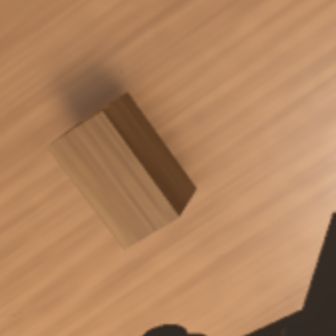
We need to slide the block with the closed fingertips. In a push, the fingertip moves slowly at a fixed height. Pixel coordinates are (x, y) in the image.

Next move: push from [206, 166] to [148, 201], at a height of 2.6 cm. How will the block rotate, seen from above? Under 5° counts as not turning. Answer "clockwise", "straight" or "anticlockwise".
clockwise
